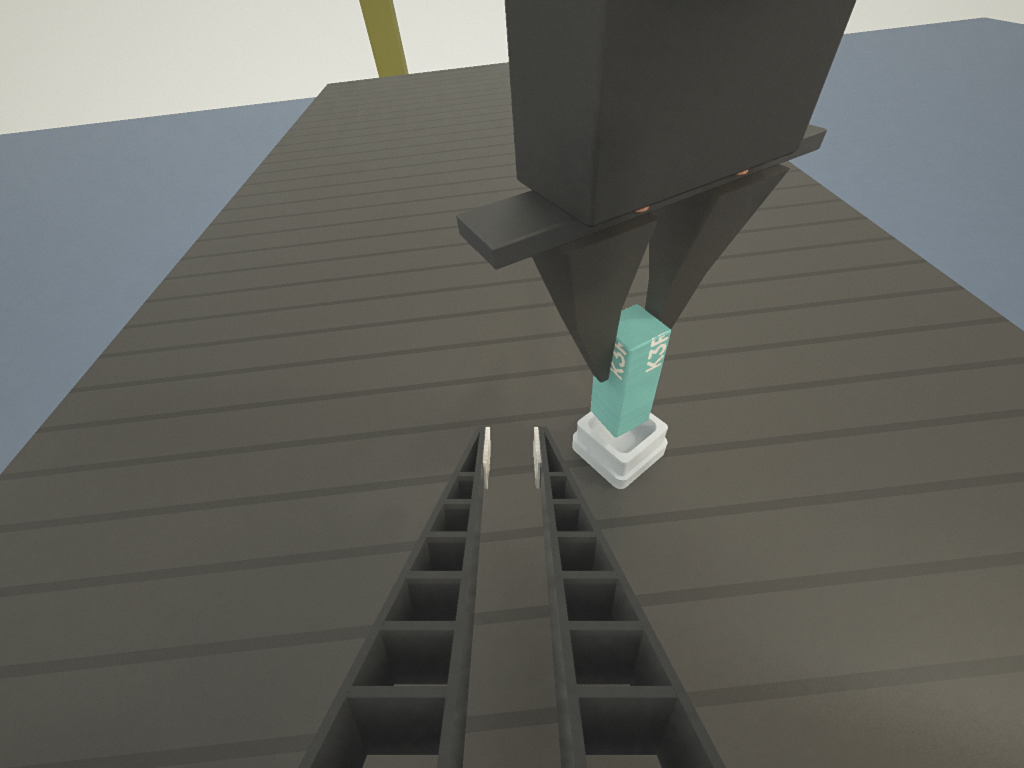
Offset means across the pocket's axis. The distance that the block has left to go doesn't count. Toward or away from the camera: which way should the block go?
Away from the camera
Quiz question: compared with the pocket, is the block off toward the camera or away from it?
Toward it
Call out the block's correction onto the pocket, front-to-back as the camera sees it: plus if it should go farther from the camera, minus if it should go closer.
+4.3 mm
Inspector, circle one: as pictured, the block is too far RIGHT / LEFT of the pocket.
Left
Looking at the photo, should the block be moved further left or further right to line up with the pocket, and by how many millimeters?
Further right, 2.2 mm
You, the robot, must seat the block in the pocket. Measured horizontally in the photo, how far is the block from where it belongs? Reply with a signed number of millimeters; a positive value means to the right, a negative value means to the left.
-2.2 mm
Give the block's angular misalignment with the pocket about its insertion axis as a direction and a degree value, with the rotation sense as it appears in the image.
clockwise 9 deg
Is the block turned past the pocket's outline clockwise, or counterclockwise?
clockwise
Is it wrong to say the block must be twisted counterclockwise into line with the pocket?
No
